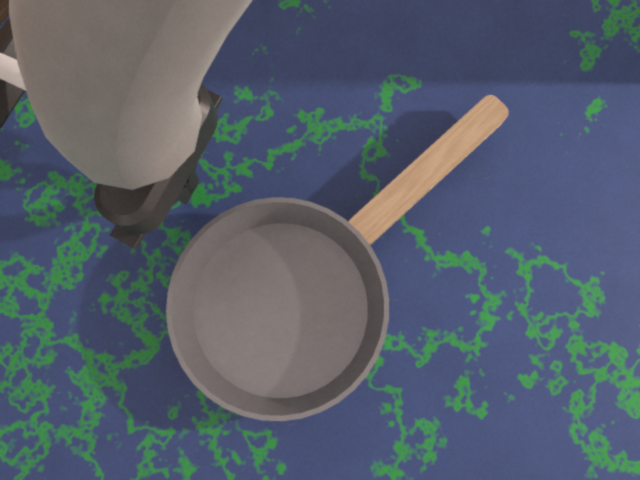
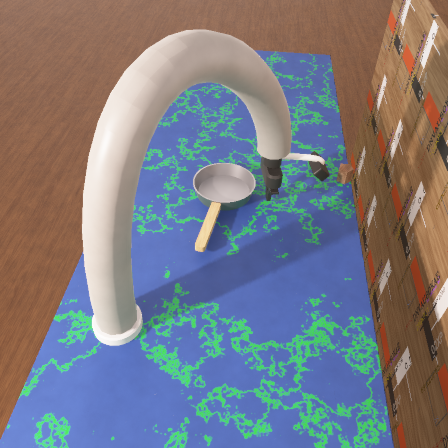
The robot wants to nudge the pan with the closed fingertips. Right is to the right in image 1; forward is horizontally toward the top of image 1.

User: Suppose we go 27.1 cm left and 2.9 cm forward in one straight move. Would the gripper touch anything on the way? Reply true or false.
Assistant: true
